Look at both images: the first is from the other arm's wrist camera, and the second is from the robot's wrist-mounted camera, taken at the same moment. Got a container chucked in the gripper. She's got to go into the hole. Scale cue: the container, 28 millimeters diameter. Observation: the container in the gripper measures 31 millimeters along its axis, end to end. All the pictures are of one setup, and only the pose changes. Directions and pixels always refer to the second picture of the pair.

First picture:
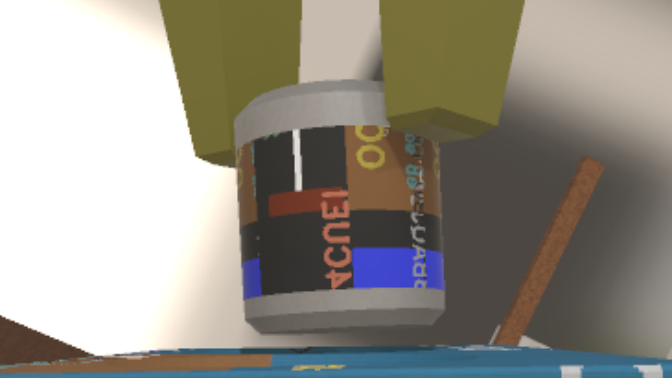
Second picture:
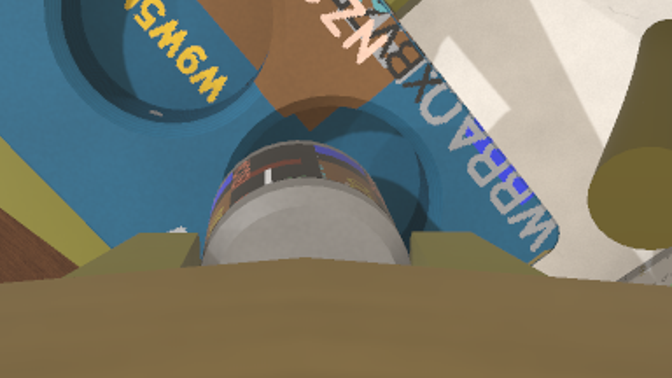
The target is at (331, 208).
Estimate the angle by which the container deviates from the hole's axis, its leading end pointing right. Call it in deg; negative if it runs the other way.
-2.7
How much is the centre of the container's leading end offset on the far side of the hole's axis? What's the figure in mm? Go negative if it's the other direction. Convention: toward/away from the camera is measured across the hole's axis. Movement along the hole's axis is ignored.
2
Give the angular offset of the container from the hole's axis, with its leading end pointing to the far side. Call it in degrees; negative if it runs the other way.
-0.2
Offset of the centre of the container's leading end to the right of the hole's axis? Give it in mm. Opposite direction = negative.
-6
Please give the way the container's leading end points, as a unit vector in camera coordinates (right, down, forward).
[-0.05, -0.36, 0.93]

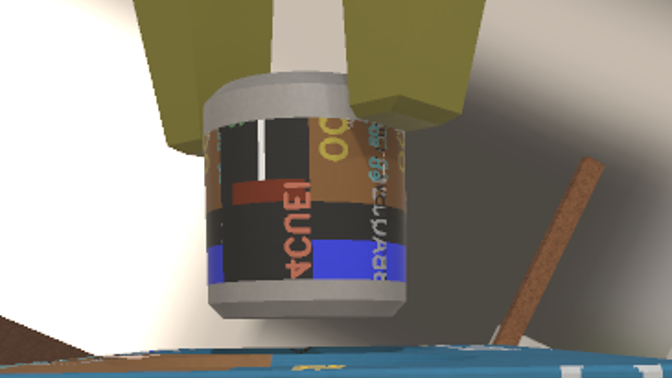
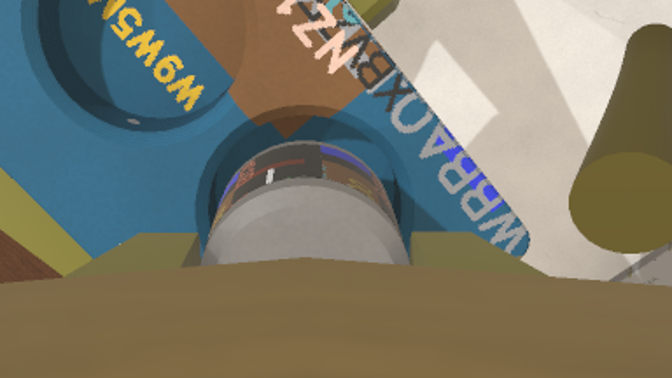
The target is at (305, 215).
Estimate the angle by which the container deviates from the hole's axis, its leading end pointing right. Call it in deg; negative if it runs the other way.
0.0
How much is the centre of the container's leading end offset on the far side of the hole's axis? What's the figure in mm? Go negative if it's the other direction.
0
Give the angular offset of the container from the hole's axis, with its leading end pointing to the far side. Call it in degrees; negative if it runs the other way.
0.0
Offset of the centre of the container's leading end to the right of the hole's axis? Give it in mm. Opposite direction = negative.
0
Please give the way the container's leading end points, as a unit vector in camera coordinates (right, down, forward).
[0.00, -0.36, 0.93]

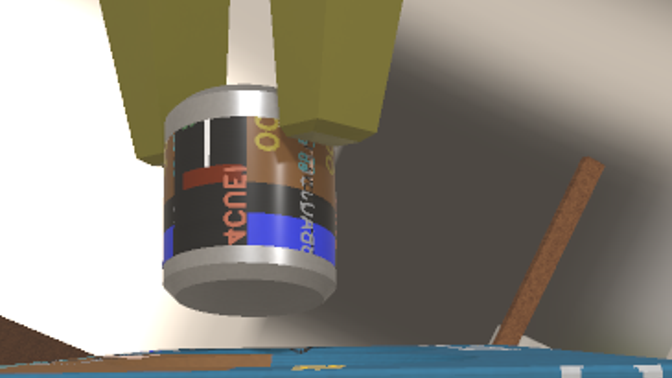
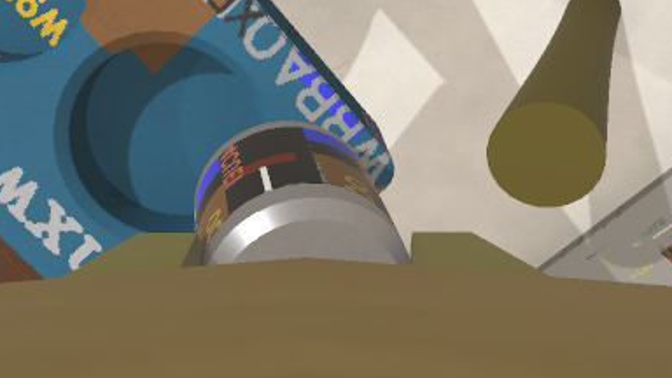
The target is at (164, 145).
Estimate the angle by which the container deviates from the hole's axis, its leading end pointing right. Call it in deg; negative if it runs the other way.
-8.2
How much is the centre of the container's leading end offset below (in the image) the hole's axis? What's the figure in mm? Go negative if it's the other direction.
7
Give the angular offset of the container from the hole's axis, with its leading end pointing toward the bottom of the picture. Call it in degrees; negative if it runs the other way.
-9.5
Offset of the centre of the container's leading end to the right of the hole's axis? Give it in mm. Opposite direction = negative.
20
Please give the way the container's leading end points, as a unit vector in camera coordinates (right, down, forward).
[-0.14, -0.50, 0.85]

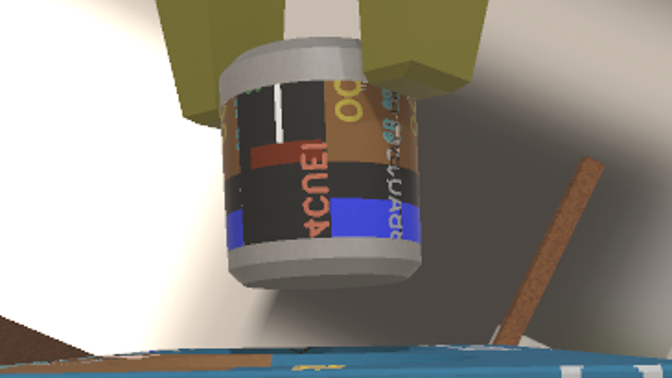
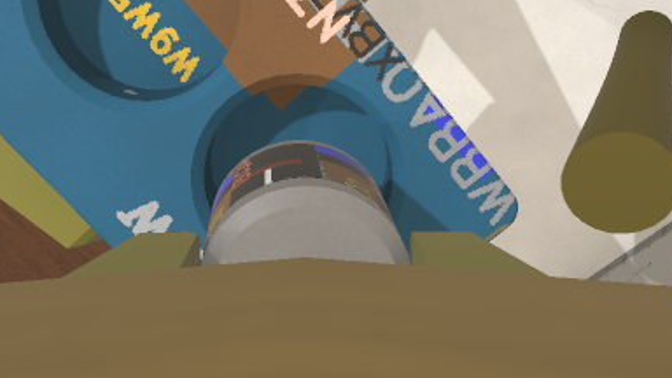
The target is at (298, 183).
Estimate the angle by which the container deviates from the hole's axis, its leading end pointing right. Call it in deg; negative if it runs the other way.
-2.3
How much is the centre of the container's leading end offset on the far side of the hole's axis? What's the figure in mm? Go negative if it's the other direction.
4
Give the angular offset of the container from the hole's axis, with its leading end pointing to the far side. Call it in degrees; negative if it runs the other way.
-0.2
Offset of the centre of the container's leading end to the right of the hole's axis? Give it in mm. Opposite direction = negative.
0
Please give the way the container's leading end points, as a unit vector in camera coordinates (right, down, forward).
[-0.04, -0.36, 0.93]

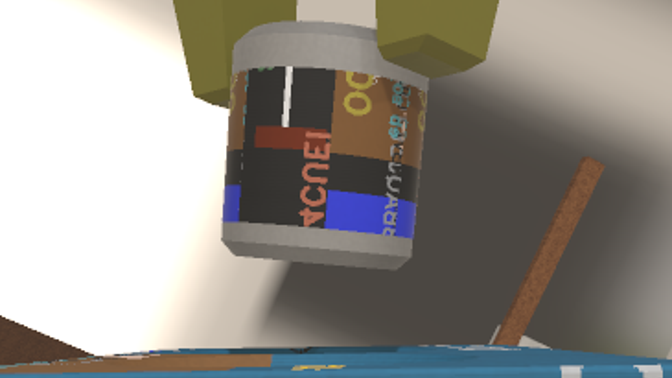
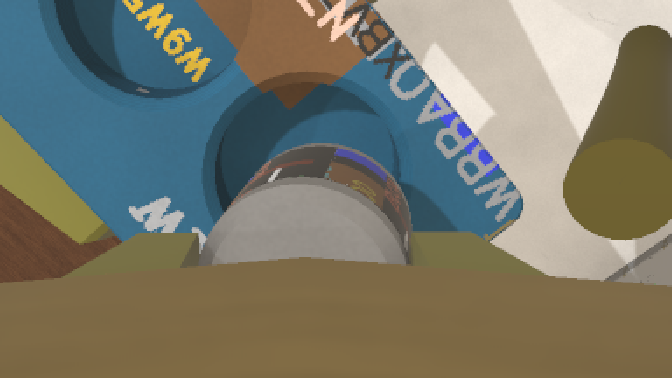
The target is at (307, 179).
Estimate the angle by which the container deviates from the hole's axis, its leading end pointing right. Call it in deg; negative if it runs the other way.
7.3
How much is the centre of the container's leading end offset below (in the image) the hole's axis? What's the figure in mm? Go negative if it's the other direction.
5
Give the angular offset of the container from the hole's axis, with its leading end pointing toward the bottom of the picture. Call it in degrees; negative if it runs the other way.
-0.4
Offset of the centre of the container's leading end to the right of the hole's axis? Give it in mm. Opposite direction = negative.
3
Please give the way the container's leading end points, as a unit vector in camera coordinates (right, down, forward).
[0.13, -0.34, 0.93]
